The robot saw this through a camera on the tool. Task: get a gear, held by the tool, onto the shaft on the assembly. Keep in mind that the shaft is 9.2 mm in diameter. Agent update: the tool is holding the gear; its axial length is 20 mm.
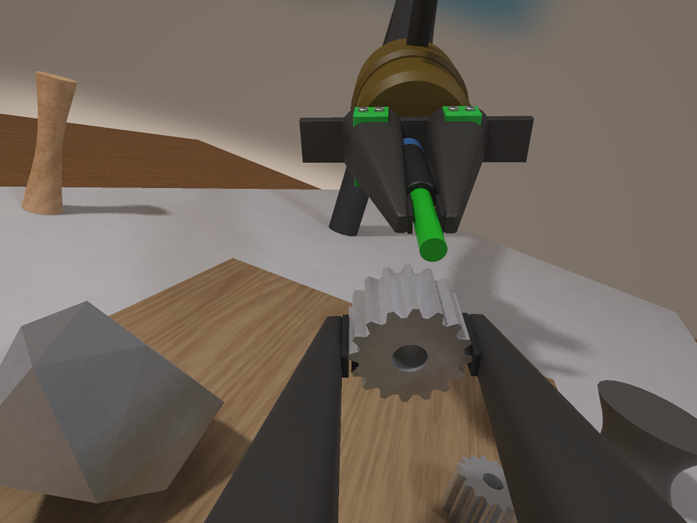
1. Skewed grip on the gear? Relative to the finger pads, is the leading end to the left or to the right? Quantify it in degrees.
0°
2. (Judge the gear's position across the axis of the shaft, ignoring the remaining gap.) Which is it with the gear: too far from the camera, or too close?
Too far from the camera, 4 mm.
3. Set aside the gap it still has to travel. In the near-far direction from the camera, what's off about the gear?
It's too far from the camera.
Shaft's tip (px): (433, 250)
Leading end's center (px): (403, 310)
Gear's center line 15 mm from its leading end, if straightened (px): (407, 345)
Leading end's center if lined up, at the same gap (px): (444, 291)
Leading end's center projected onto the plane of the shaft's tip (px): (397, 267)
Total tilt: 1°
